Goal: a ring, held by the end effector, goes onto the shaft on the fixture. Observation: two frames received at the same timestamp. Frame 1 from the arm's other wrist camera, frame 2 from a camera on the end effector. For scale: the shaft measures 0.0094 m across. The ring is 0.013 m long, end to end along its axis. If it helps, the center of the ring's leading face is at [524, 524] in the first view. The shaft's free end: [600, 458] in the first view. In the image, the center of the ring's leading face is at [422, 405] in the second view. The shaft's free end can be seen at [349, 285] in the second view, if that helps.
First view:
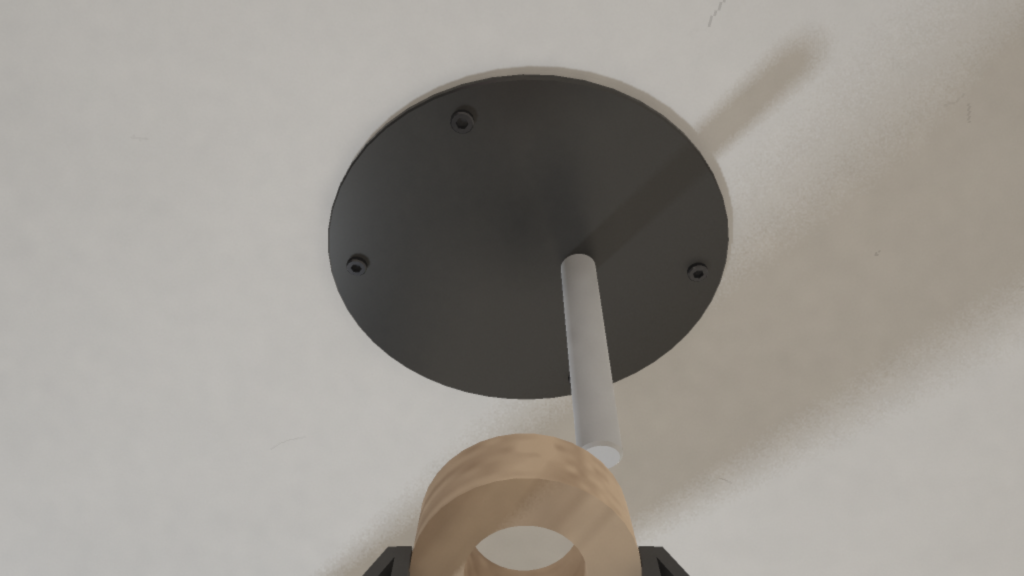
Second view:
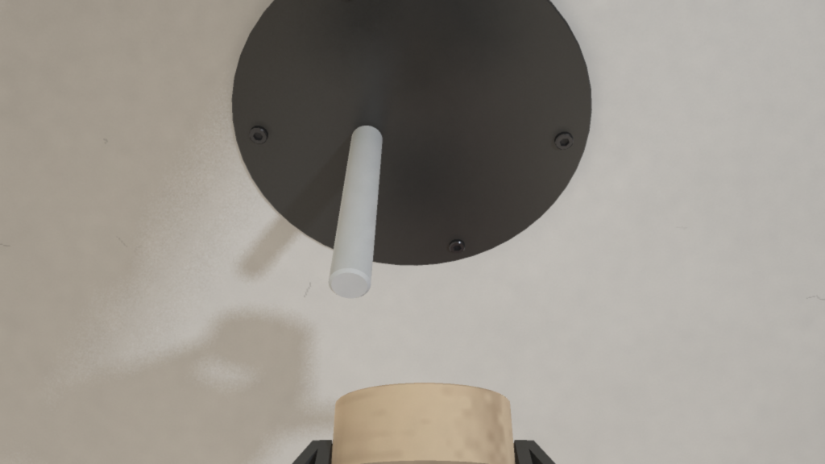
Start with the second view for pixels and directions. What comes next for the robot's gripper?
Tilt the ring's rear end 21 degrees towards the camera, pivoting on its leading end. Move the ring 16.7 mm left and 10.7 mm towards the camera. Then slide it straight on.
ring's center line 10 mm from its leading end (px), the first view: [525, 564]
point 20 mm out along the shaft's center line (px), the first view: [610, 547]
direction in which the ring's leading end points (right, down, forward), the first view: [0.00, -0.32, 0.95]
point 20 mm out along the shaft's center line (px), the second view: [340, 358]
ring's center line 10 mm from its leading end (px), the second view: [423, 457]
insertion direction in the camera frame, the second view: [0.00, -0.64, 0.77]
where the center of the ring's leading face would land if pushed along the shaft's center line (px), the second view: [421, 321]
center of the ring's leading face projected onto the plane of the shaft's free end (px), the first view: [522, 420]
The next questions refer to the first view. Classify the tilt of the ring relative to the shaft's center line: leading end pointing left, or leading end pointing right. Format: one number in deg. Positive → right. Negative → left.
-2
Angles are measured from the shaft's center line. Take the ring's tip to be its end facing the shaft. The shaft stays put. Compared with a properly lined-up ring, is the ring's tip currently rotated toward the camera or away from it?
The tip is rotated 21° away from the camera.
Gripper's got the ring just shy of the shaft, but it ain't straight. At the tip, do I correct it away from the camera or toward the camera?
Toward
